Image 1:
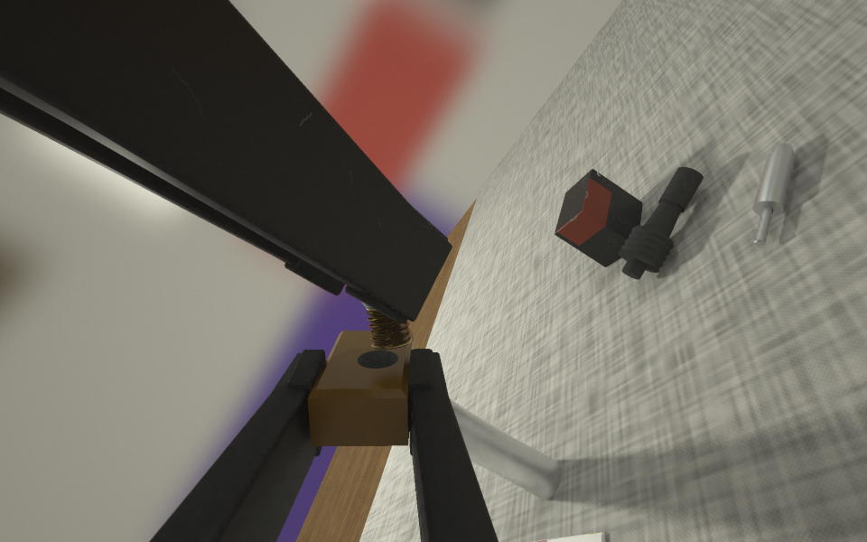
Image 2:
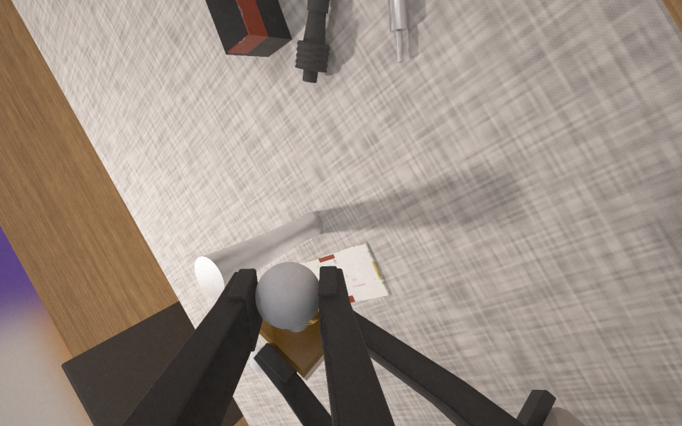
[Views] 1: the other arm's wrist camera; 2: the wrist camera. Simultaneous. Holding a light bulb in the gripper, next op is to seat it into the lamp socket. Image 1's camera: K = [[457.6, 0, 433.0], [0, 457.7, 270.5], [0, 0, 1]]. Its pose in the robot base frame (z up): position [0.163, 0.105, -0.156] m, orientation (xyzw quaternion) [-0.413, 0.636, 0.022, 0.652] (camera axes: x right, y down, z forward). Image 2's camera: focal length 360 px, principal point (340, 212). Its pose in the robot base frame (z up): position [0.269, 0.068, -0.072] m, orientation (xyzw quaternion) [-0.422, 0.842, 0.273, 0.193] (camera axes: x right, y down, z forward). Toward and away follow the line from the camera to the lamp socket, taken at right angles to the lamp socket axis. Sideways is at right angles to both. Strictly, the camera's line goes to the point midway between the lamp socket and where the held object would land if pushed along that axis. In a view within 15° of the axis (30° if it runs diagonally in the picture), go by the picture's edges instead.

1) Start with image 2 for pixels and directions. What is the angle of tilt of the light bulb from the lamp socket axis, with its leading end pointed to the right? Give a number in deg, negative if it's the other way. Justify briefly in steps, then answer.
Leading end at (308, 312)
30 mm back along its center line: (286, 292)
If it were straight, that would be at (301, 292)
The difference has a component of 14.4 px to the left
At about 2.7 px/mm, that's 14.4 / 2.7 = 5.3 mm
Its rear end leans asin(5.3 / 30) = 10° that way, so its leading end points to the right
Answer: 10
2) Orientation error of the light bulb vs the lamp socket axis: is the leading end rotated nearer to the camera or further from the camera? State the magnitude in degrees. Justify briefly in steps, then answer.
Leading end at (308, 312)
30 mm back along its center line: (286, 292)
If it were straight, that would be at (301, 292)
The difference has a component of 6.4 px further from the camera
At about 2.53 px/mm, that's 6.4 / 2.53 = 2.5 mm
Its rear end leans asin(2.5 / 30) = 5° that way, so its leading end points nearer to the camera
Answer: Nearer, 5 degrees
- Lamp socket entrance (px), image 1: (377, 358)
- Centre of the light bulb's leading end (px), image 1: (392, 344)
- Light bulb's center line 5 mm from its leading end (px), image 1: (389, 327)
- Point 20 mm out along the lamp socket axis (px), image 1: (375, 295)
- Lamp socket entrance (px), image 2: (296, 318)
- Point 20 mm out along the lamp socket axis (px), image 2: (291, 306)
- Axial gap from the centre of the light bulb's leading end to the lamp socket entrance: 6.4 mm
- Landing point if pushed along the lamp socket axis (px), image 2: (309, 316)
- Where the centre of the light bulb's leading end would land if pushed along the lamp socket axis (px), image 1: (392, 364)
